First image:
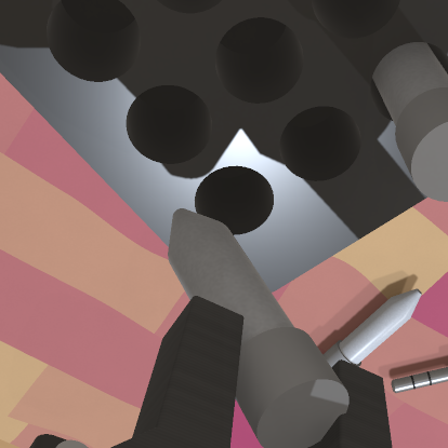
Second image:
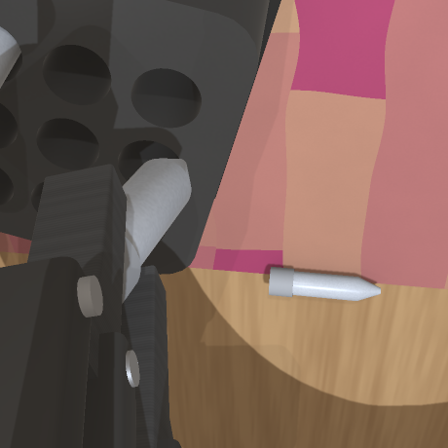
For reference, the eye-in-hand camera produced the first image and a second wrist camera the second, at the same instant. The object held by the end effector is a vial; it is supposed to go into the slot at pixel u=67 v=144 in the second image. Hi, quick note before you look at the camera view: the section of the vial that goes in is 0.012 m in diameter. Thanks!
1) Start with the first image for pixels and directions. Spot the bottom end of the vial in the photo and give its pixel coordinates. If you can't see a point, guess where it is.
(180, 215)
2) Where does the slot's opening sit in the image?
(259, 61)
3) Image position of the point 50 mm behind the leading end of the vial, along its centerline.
(294, 402)
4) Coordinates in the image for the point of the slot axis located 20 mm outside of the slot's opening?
(271, 110)
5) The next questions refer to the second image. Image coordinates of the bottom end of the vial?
(180, 165)
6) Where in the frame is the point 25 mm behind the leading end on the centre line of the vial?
(137, 216)
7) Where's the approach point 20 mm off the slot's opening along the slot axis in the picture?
(42, 201)
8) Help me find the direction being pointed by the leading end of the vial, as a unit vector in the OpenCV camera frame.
[0.39, -0.44, 0.81]
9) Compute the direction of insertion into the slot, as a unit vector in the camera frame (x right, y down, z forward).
[0.22, -0.68, 0.70]
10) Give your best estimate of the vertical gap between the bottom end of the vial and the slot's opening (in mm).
10 mm
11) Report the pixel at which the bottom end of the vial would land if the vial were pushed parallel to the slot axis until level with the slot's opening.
(187, 137)
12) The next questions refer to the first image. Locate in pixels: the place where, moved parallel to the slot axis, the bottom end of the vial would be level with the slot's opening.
(179, 188)
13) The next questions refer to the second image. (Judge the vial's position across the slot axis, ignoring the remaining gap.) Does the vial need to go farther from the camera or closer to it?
Farther from the camera, by 14 mm.
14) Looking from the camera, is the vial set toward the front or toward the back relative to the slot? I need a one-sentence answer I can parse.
It is set toward the front.
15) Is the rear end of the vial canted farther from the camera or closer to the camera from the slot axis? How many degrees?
Closer, 12°
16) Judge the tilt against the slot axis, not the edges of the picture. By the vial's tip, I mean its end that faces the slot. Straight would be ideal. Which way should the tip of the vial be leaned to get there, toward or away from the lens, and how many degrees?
Toward the lens, 12°
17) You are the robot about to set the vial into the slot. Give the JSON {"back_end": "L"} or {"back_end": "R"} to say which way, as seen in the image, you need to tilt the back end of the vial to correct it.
{"back_end": "R"}
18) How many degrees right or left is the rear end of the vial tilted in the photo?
14° left.
